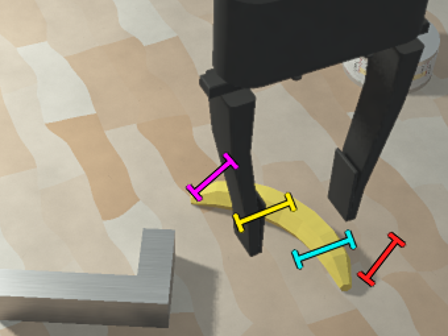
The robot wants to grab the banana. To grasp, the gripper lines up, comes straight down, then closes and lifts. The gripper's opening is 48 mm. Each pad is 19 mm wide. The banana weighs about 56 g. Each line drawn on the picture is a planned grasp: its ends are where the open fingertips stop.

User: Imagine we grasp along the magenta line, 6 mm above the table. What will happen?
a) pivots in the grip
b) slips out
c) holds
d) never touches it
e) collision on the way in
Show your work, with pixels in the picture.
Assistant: Open fingertips: (194, 192) and (230, 161)
Way in: a finger hits the banana at (202, 192).
Answer: e
